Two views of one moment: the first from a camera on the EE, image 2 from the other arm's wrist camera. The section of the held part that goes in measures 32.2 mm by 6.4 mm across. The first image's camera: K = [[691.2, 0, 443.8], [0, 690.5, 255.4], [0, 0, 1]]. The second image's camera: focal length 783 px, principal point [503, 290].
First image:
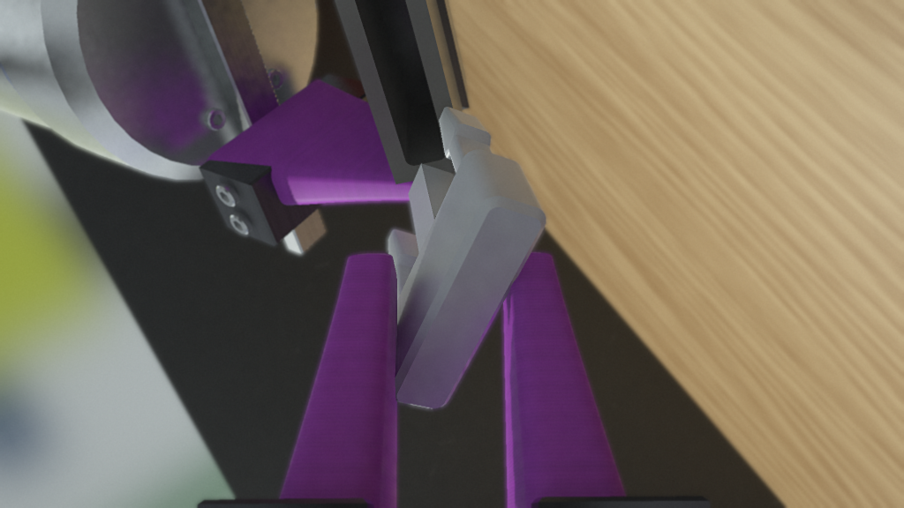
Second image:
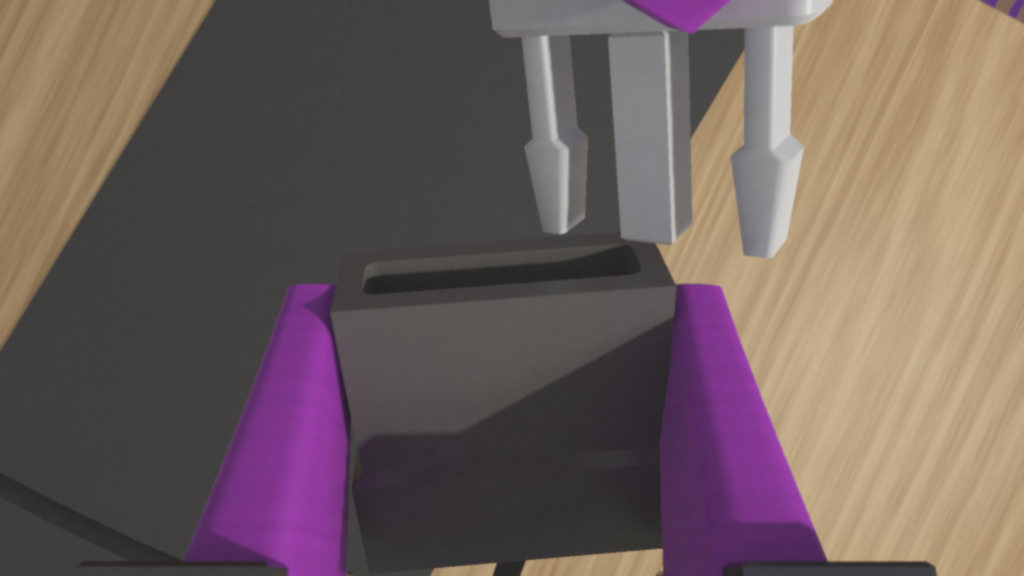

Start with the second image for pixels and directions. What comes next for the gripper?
Tilt the held part's tail end 5° to the right and 6° toward the viewer, pivoting on its leading end. Twist it 37° anticlockwise, as seen from its tail end. Move the held part 18.9 mm to the left and 2.7 mm toward the viewer. Then push it straight in.

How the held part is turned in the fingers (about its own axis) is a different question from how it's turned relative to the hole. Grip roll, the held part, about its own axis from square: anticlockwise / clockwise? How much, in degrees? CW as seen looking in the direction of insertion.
23° clockwise
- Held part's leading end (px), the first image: [430, 182]
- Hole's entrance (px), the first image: [403, 80]
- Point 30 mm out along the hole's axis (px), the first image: [398, 174]
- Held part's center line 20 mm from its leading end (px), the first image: [444, 240]
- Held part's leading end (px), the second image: [657, 234]
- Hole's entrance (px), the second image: [500, 268]
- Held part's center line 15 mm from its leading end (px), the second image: [651, 110]
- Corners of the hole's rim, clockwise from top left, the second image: [365, 262], [630, 242], [643, 273], [360, 295]
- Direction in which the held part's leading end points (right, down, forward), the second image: [0.12, 0.90, 0.42]
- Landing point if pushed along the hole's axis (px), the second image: [655, 256]
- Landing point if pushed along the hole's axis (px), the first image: [430, 173]

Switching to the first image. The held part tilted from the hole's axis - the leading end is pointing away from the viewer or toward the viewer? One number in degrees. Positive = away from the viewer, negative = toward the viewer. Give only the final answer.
6

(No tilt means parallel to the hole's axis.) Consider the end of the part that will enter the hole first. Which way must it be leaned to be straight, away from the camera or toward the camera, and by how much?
Toward the camera, 6°
